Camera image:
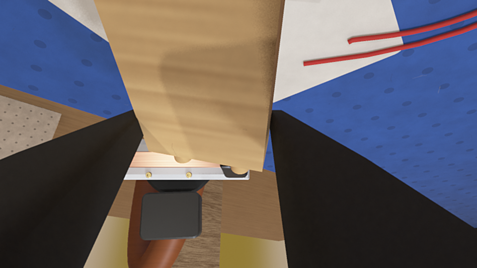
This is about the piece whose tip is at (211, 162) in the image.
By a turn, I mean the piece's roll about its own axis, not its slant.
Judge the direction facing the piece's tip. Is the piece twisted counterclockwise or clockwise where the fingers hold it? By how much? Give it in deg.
Counterclockwise, 12 degrees
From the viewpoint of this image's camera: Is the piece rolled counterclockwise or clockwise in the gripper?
Clockwise
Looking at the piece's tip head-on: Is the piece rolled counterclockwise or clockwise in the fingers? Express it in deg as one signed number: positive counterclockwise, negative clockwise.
12
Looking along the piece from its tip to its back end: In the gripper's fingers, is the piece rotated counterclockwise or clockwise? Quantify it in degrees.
Counterclockwise, 12 degrees
